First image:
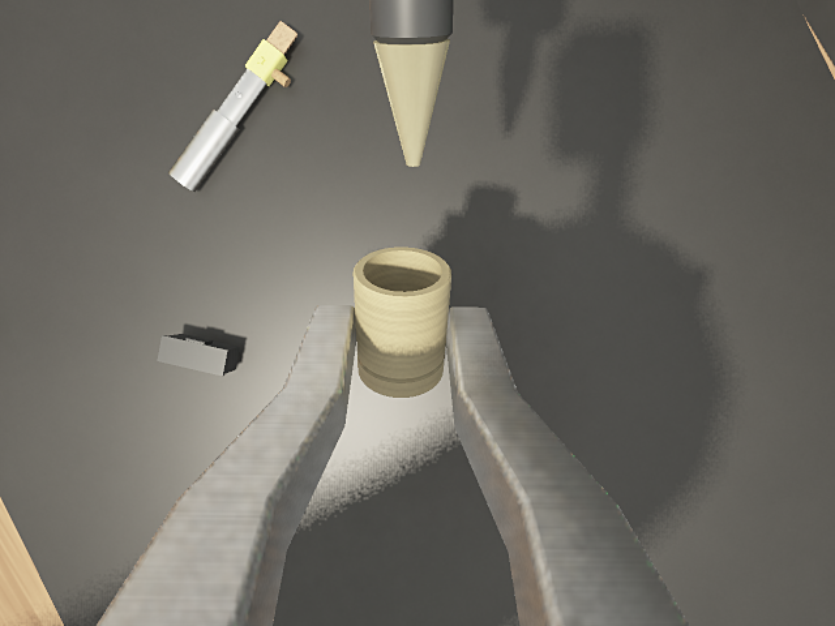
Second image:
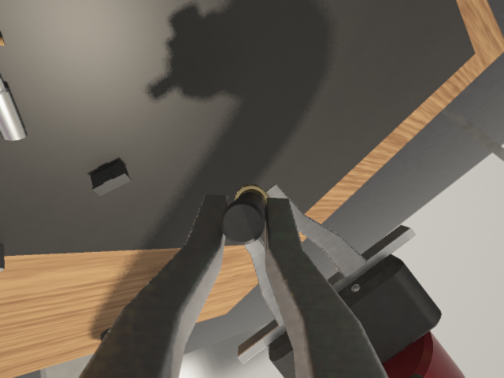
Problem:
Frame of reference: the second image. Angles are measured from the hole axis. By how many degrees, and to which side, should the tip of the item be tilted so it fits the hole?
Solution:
3° to the left
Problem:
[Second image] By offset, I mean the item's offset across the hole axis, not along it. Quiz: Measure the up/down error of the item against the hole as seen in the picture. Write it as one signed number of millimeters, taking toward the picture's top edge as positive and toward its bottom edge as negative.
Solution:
+2 mm
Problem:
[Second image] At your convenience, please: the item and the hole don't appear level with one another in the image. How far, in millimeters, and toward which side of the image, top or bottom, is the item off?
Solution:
Toward the top, 2 mm
